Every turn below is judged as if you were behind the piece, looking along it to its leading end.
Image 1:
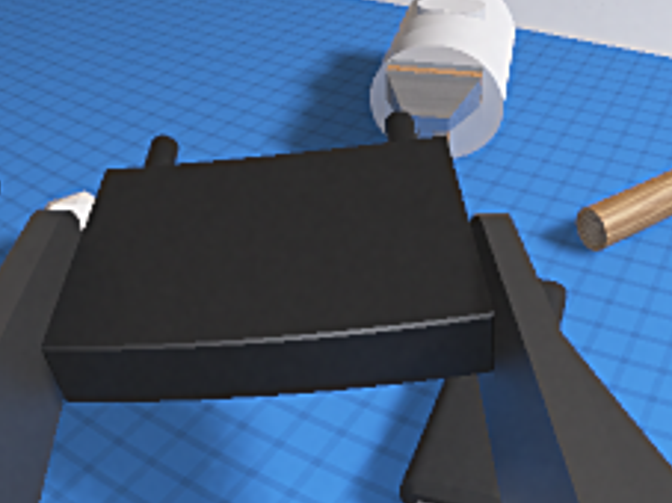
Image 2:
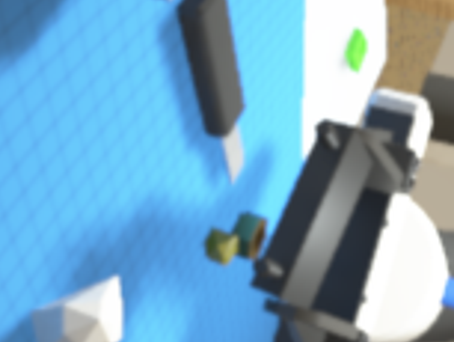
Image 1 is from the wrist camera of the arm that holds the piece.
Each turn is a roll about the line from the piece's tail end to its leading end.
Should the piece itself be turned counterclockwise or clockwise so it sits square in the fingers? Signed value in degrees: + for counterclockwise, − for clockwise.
-7

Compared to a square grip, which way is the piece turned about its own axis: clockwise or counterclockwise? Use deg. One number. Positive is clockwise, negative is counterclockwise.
-7
